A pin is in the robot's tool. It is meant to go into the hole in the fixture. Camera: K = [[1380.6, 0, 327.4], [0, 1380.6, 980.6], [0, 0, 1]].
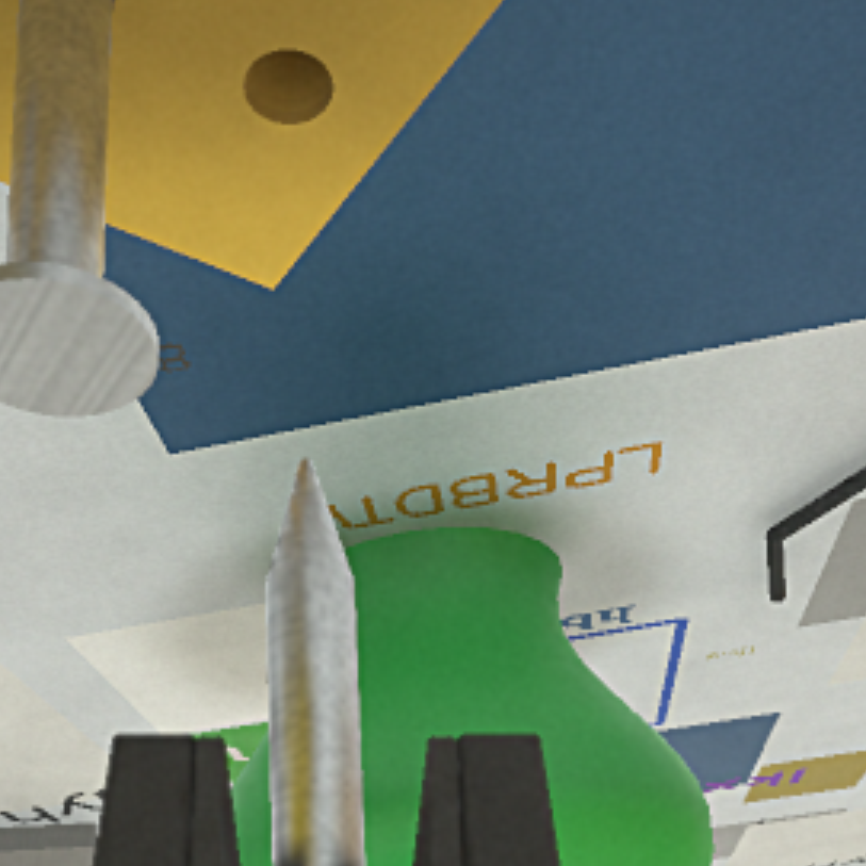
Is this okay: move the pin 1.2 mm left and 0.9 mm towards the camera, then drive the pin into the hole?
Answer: Yes. It's already straight, so go ahead.
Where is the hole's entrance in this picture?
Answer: [288, 88]
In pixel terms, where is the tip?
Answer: [305, 462]
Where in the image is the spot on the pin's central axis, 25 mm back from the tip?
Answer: [318, 853]
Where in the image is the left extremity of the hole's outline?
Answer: [243, 87]
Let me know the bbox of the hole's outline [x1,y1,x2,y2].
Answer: [243, 49, 333, 124]
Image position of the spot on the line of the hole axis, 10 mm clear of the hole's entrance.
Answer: [287, 222]
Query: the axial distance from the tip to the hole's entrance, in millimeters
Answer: 26.3 mm
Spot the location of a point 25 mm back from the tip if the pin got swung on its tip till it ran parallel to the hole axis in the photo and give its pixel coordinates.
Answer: [304, 850]
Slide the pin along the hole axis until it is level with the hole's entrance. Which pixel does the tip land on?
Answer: [306, 100]
